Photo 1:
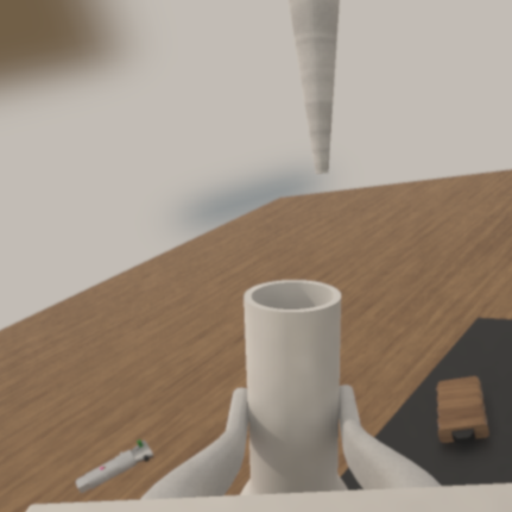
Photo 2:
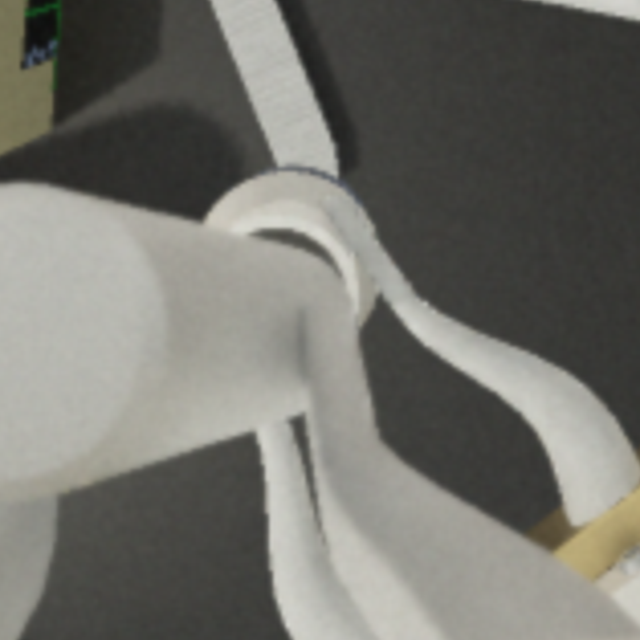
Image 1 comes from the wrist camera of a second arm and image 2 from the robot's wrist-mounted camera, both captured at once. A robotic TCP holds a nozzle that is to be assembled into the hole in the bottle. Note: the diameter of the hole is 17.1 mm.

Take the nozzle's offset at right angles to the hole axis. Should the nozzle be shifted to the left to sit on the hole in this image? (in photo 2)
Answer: Yes

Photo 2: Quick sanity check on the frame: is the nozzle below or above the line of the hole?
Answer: Below

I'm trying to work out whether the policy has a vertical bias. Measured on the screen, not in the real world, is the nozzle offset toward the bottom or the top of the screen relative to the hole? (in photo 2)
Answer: Bottom

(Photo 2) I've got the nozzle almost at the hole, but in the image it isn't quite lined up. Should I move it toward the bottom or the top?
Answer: top

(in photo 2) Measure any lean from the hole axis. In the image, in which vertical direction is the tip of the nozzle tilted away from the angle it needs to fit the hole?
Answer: Down

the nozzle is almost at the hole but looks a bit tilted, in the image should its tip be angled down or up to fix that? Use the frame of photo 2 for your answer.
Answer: its tip should be angled up.

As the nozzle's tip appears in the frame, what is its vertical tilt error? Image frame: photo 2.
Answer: Tip tilted down

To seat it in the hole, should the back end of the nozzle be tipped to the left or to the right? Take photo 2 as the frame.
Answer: right
